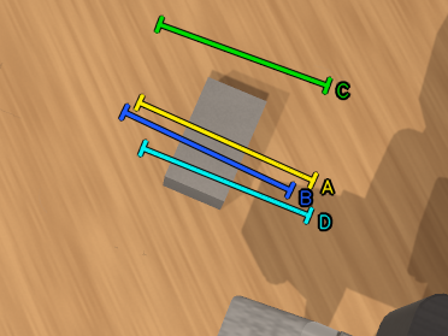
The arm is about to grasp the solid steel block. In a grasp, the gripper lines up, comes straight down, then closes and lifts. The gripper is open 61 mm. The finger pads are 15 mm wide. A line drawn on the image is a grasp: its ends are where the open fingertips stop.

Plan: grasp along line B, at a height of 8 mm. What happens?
It's held firmly, and lifts cleanly.
